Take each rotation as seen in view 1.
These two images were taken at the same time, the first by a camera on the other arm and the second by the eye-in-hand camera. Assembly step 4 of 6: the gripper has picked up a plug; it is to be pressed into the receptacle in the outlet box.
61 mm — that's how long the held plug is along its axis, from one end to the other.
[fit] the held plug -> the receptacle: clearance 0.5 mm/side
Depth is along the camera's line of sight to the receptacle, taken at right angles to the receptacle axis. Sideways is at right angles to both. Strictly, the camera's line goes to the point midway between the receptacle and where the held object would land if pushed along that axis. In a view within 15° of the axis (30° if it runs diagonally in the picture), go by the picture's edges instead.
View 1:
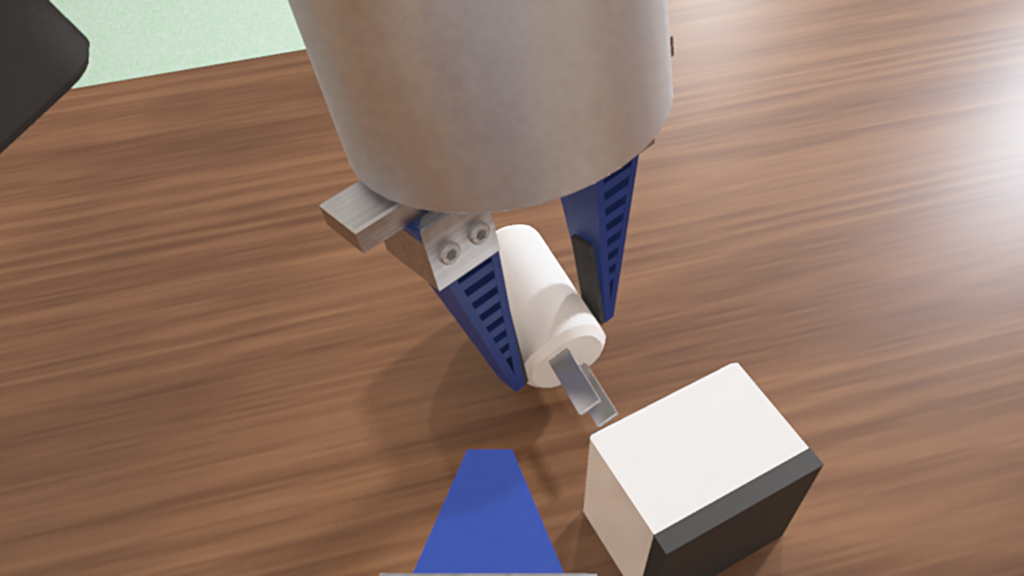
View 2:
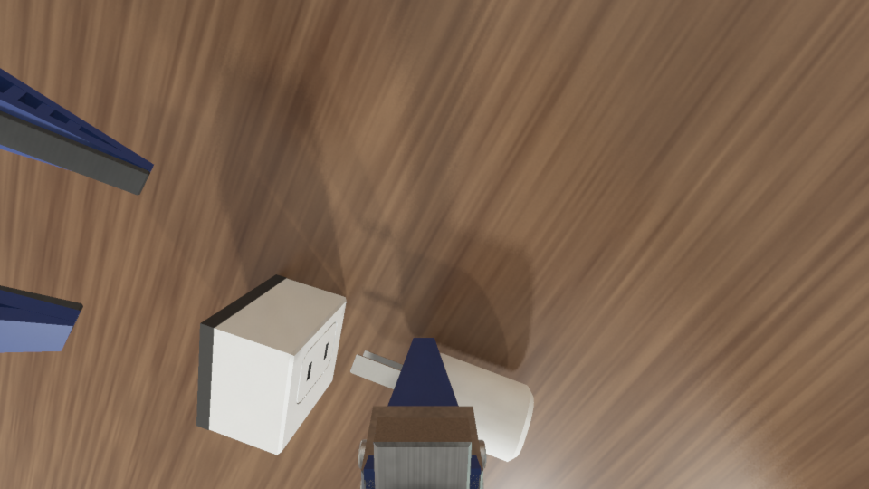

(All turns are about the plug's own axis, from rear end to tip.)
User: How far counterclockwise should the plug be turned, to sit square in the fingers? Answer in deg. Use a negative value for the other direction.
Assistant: -27
